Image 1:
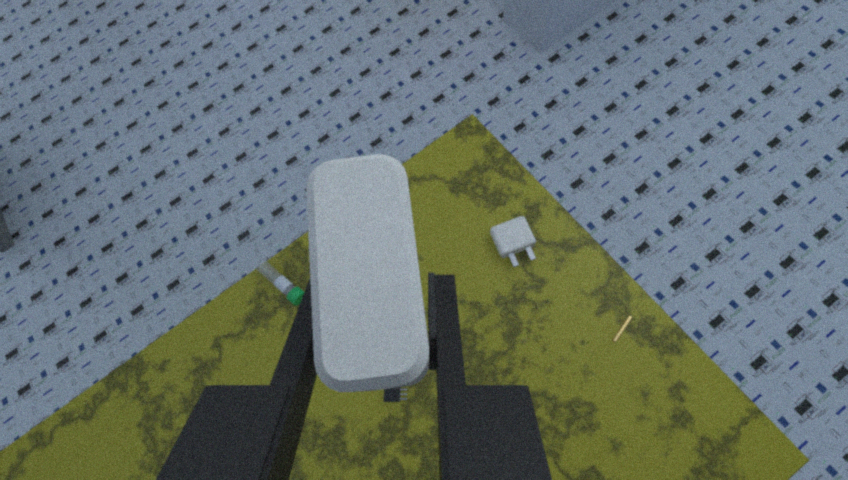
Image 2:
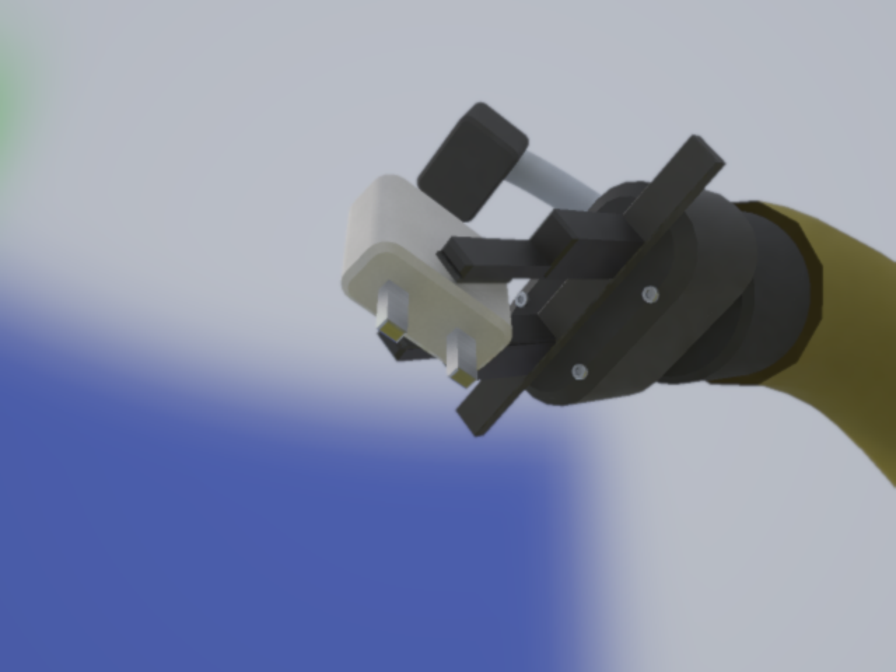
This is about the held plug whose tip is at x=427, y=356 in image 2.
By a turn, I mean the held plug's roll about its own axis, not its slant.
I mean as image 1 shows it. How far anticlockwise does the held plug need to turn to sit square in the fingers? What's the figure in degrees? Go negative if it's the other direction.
-7

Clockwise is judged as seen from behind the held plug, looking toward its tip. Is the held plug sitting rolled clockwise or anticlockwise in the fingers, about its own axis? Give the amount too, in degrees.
anticlockwise, 7°

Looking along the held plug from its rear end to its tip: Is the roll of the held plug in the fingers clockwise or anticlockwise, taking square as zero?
anticlockwise
